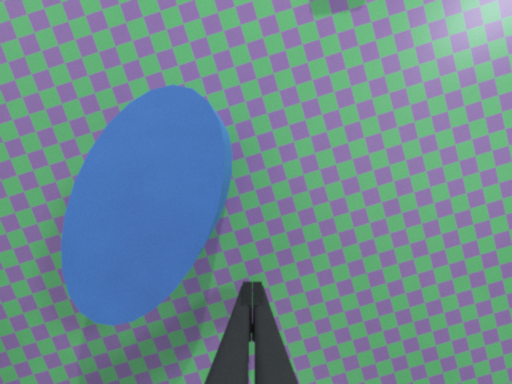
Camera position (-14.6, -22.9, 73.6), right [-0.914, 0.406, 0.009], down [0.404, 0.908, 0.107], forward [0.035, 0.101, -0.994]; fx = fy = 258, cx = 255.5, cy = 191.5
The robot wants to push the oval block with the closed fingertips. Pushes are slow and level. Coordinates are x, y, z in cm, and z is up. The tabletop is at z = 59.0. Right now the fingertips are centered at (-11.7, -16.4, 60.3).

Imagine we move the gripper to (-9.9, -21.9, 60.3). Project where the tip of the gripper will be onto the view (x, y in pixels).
(177, 218)

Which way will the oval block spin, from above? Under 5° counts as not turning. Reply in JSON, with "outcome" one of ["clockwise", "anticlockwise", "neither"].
{"outcome": "neither"}
